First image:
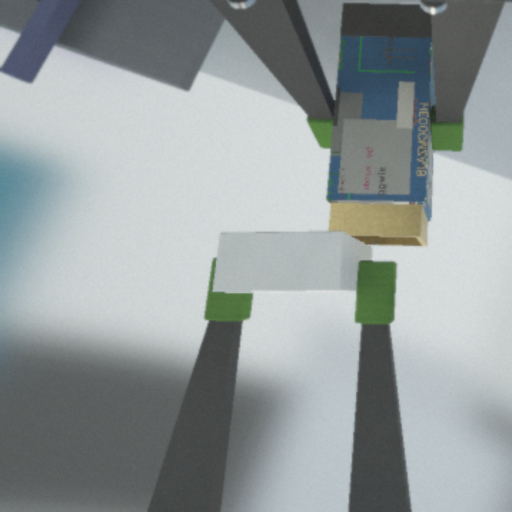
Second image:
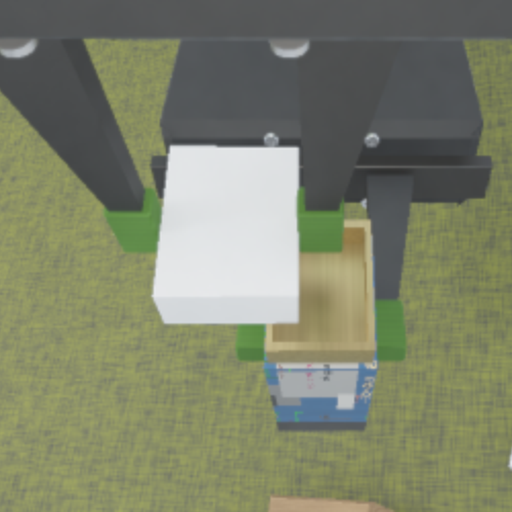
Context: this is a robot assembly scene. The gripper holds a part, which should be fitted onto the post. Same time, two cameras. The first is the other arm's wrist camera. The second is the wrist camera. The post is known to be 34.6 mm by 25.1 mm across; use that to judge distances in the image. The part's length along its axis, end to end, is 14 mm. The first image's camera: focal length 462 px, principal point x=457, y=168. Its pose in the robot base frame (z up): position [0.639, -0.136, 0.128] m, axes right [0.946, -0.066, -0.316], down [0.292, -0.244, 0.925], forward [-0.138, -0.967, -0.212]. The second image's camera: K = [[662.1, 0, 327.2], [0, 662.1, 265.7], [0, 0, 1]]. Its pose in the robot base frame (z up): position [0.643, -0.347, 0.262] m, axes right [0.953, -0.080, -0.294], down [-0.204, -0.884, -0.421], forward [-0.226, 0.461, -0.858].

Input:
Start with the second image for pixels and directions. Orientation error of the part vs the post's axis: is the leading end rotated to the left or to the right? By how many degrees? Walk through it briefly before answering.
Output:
Leading end at x=235, y=248
10 mm back along its center line: x=231, y=226
If it were straight, that would be at x=230, y=227
The difference has a component of 1.5 px to the right
At about 4.38 px/mm, that's 1.5 / 4.38 = 0.3 mm
Its tail end leans asin(0.3 / 10) = 2° that way, so its leading end points to the left
Final answer: 2° left
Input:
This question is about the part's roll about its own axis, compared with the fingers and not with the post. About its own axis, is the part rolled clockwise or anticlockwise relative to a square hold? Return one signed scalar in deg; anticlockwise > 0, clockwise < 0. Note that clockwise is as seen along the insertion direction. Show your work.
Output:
Across its leading end, its midline runs from x=172, y=249 to x=298, y=248
Square in the fingers, that would run from x=172, y=247 to x=298, y=249
So it's rolled about 1° anticlockwise
Final answer: 1
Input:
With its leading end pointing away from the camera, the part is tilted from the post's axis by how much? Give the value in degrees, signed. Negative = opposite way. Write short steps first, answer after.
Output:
If it were straight, the part would be seen about 30° from end-on
It's seen about 31° from end-on
Its tail end leans 31 - 30 = 1° further from the camera, so its leading end points nearer to the camera
Final answer: -1
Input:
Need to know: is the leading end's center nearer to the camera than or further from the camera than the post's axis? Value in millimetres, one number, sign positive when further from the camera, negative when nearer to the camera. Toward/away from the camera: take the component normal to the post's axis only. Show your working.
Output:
The second image: leading end at x=235, y=248, post at x=320, y=282
The first image: leading end at x=307, y=240, post at x=383, y=241
Let g be the gap along the axis, d the offset away from the second image's camera, and s the offset to the right in the second image
s ≈ -19.2 mm
In the second image it looks 8.4 mm out along the axis: 0.44 g + 0.89 d + 0.12 s = 8.4
In the first image it looks 0.6 mm out along the axis: 1.0 g - 0.08 d - 0.03 s = 0.6
Solving: g = 0.9 mm, d = 11.6 mm
Final answer: 11.6
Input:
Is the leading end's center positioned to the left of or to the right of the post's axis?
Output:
left
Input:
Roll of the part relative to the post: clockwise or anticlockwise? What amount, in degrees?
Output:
1° anticlockwise
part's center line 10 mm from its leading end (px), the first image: x=304, y=276
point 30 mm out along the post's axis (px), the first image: x=377, y=345
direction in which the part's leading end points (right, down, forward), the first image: [-0.01, -0.96, 0.27]
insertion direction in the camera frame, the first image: [0.02, -0.97, 0.24]
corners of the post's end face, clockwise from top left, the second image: x=270, y=220, x=370, y=220, x=375, y=350, x=265, y=350
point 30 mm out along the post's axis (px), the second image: x=319, y=215
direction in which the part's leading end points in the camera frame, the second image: [-0.04, 0.48, 0.87]
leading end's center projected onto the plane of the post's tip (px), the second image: x=236, y=250
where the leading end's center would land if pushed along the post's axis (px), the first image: x=307, y=237
